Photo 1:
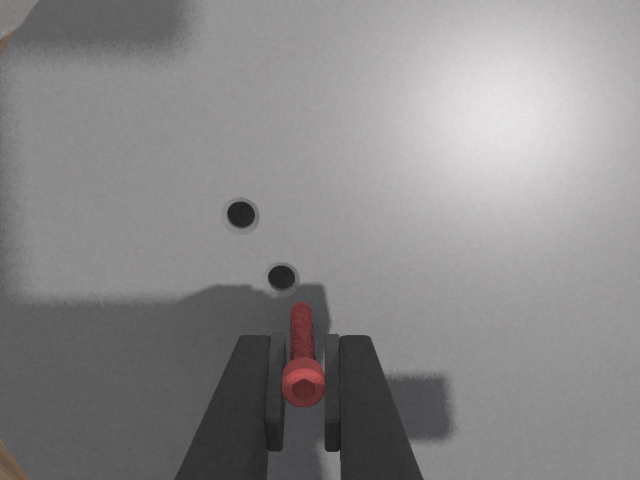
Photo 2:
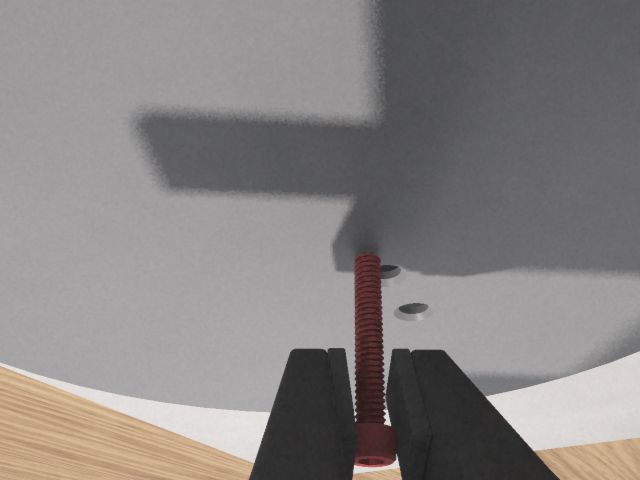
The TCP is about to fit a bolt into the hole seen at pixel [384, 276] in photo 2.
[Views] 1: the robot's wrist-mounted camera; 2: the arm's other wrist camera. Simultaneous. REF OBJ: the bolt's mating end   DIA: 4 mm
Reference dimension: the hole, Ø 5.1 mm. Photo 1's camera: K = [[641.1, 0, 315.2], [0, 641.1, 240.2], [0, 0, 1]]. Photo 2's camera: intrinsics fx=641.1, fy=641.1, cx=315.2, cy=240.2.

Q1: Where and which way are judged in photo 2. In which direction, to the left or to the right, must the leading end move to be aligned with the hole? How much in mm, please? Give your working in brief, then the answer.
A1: Leading end at [367, 259], hole at [384, 276]
Gap along the axis ≈ 0.7 mm
Pushed straight in, it lands at [367, 255]
Its miss has a component of 16.4 px to the left
Scale that way ≈ 6.65 px/mm
Offset = 16.4 / 6.65 = 2.5 mm
Final answer: Right, 2.5 mm

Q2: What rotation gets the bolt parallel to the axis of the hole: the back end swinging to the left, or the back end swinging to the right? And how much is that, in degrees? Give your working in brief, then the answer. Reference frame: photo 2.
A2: Leading end at [367, 259]
20 mm back along its center line: [369, 391]
If it were straight, that would be at [373, 392]
The difference has a component of 3.8 px to the left
At about 7.75 px/mm, that's 3.8 / 7.75 = 0.5 mm
Its back end leans asin(0.5 / 20) = 1° that way, so its leading end points to the right
Final answer: Right, 1°

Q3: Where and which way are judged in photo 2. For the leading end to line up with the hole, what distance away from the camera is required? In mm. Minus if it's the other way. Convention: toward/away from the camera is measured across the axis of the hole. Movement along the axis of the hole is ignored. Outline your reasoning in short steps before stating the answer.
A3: Photo 2: leading end at [367, 259], hole at [384, 276]
Photo 1: leading end at [301, 311], hole at [281, 280]
Let g be the gap along the axis, d the offset away from photo 2's camera, and s the offset to the right in photo 2
s ≈ -2.5 mm
In photo 2 it looks -2.6 mm out along the axis: 0.87 g + 0.49 d + 0.01 s = -2.6
In photo 1 it looks 5.3 mm out along the axis: 0.34 g - 0.89 d + 0.3 s = 5.3
Solving: g = 0.7 mm, d = -6.5 mm
Final answer: 6.5
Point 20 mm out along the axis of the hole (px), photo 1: [275, 323]
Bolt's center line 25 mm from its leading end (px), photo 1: [303, 376]
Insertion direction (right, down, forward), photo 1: [-0.01, -0.27, 0.96]
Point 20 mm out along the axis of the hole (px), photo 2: [393, 402]
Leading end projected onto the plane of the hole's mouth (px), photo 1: [301, 309]
